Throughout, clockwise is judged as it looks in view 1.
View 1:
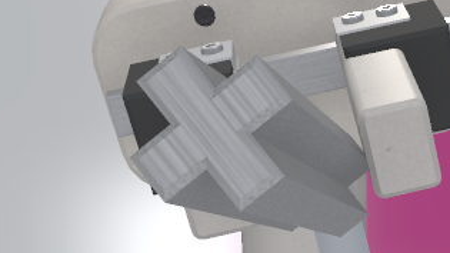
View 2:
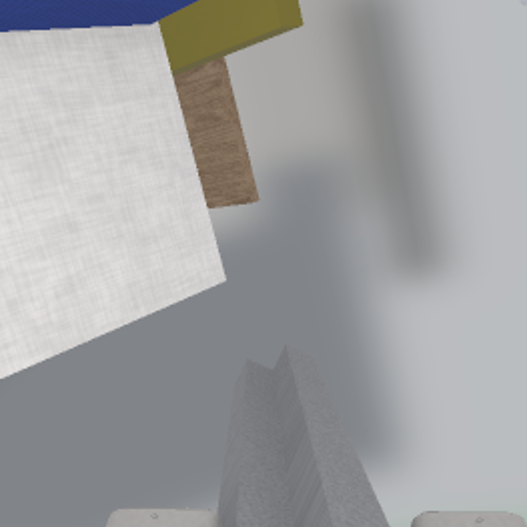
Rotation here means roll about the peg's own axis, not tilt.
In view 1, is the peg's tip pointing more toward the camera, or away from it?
Toward

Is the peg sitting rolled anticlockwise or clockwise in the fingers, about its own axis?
Anticlockwise

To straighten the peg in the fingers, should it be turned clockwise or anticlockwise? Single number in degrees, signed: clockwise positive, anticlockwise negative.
25
